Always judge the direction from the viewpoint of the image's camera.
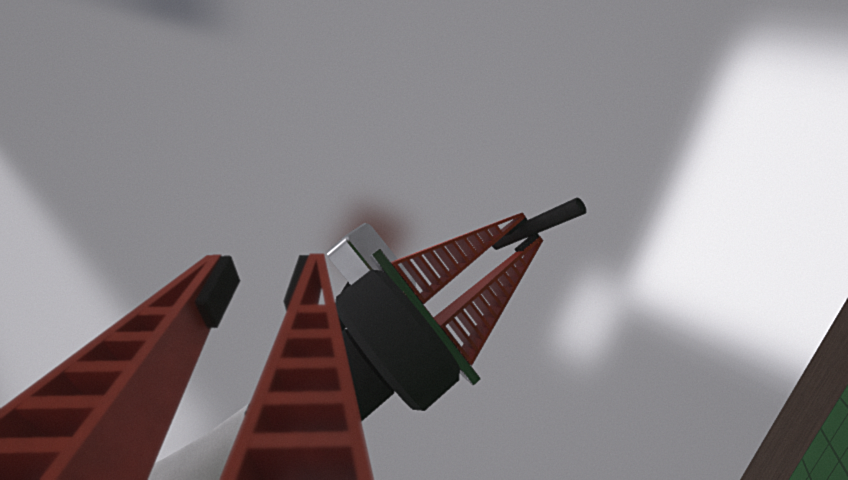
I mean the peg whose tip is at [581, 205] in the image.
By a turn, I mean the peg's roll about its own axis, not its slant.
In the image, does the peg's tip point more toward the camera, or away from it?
Toward
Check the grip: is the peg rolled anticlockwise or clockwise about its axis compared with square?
Clockwise
